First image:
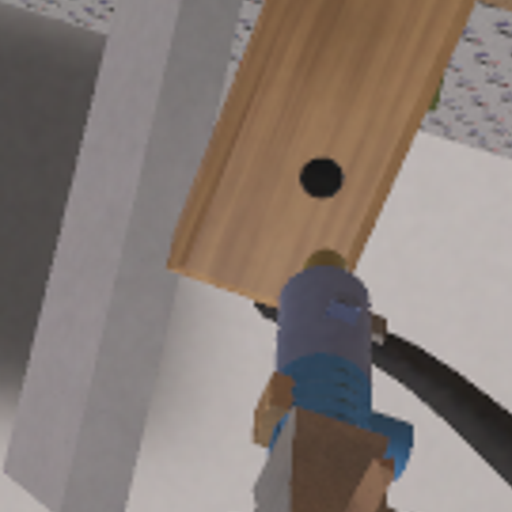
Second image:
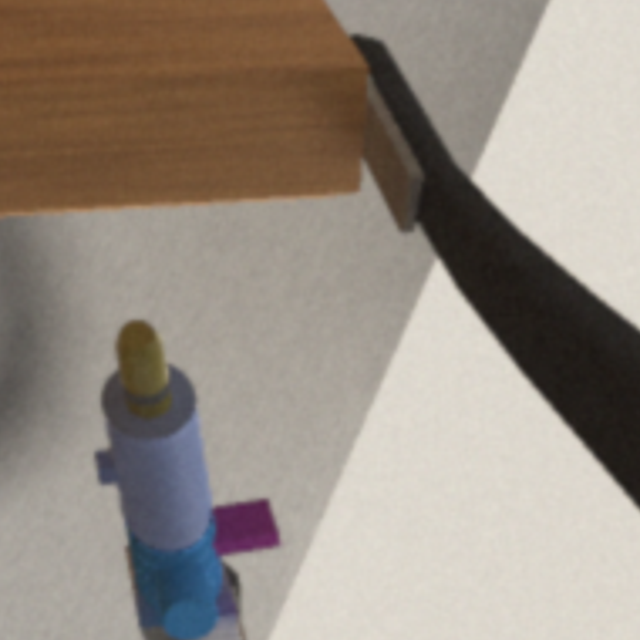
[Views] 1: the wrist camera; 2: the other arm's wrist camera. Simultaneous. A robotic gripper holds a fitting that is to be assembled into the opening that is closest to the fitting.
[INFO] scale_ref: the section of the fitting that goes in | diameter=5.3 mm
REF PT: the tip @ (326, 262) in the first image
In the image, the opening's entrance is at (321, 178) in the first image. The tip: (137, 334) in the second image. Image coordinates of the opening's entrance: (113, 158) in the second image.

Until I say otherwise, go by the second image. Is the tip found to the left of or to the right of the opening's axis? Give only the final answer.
Right
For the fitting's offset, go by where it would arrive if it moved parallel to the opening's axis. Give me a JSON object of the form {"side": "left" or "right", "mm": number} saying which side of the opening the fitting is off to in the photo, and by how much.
{"side": "right", "mm": 2}
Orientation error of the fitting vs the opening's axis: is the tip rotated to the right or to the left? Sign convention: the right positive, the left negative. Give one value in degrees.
-7
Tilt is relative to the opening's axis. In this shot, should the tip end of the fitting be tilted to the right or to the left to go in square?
It should be tilted to the right.
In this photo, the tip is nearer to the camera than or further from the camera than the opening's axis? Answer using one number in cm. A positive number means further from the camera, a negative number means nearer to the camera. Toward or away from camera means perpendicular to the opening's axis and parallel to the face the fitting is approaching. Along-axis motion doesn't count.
-0.1
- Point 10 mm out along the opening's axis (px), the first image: (323, 206)
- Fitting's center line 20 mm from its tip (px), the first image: (323, 364)
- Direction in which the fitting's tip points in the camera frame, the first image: [0.04, -0.47, 0.88]
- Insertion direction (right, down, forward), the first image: [0.01, -0.36, 0.93]
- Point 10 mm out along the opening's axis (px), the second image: (114, 238)
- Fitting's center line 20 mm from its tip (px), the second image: (161, 476)
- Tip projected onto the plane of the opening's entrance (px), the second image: (136, 164)
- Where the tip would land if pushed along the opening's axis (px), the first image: (323, 194)
